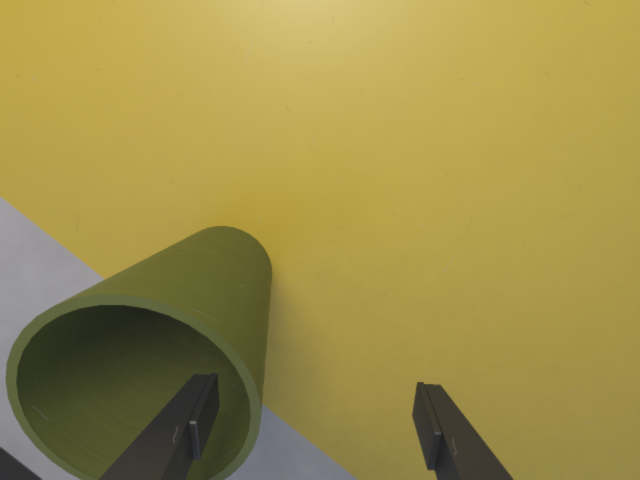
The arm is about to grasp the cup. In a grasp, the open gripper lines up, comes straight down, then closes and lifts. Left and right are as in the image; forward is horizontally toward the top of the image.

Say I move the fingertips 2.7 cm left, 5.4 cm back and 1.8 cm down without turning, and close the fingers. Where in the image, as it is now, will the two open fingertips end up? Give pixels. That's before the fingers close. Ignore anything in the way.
[182, 458] and [335, 465]

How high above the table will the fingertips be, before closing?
9.0 cm

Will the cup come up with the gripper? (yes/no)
no
